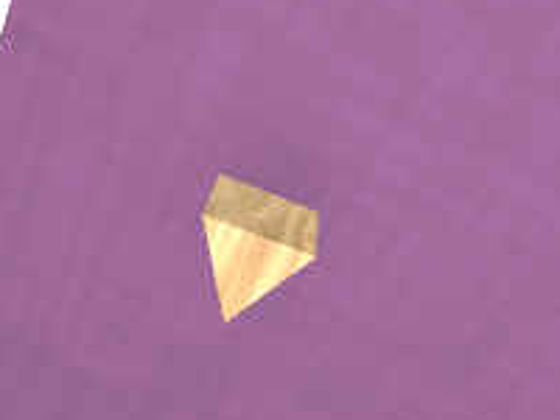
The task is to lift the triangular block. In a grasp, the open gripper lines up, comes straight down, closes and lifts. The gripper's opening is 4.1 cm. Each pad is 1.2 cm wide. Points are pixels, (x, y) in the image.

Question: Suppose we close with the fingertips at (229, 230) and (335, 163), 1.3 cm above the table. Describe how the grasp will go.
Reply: A finger hits the triangular block on the way in.
